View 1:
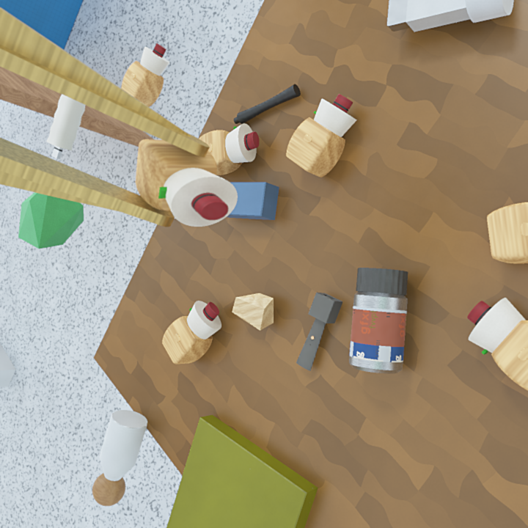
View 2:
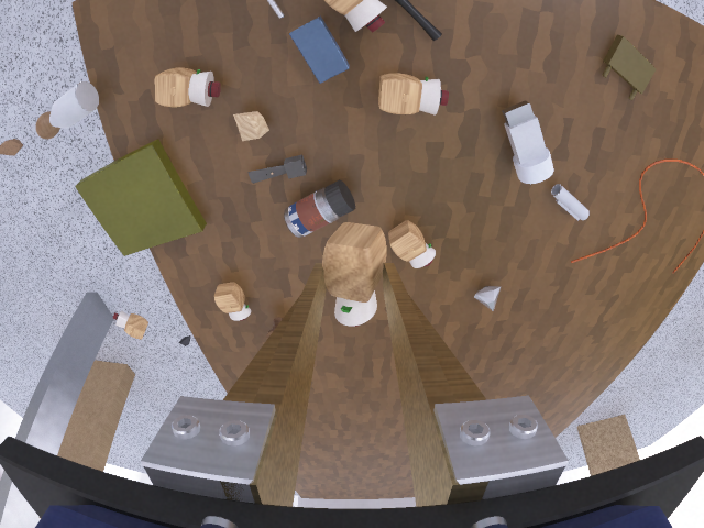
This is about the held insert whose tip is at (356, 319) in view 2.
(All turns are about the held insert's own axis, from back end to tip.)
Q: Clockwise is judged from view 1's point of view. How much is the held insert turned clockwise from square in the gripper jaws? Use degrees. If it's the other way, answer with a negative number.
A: -20
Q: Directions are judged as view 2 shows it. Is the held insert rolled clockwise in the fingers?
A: Yes
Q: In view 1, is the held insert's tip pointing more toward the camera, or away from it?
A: Toward
